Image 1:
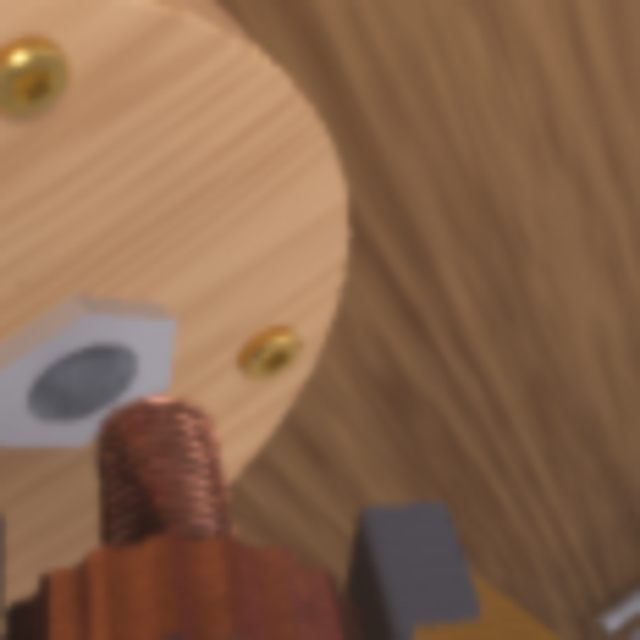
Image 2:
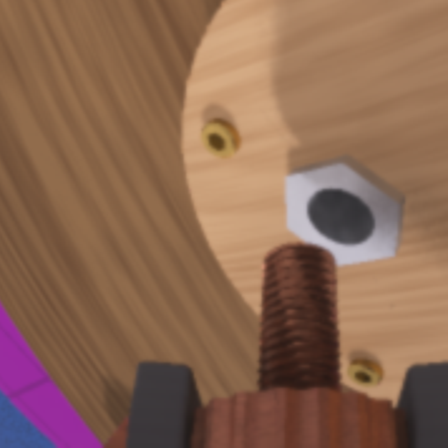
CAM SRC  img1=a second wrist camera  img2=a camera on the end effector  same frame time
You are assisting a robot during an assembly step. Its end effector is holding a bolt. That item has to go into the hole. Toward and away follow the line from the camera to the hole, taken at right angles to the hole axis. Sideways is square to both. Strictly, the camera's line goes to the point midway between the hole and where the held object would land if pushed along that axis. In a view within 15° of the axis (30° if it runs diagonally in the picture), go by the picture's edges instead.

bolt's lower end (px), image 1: (157, 436)
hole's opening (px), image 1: (83, 384)
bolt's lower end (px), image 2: (299, 260)
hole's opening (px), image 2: (340, 217)
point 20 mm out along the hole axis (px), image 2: (276, 306)
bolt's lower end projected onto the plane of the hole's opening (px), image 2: (326, 224)
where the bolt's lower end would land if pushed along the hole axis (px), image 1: (106, 363)
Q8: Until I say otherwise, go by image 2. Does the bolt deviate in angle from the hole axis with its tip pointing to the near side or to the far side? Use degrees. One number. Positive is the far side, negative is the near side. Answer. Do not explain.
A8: -2
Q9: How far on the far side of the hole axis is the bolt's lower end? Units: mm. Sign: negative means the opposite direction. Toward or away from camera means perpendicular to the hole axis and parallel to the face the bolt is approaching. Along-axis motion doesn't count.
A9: 3
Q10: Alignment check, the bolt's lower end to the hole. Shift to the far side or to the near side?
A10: near side
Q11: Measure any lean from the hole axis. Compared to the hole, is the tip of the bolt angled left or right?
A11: Left.
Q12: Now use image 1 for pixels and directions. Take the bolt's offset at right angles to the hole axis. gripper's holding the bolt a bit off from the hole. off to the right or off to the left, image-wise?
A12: to the right
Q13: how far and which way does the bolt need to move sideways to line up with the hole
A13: 3 mm left
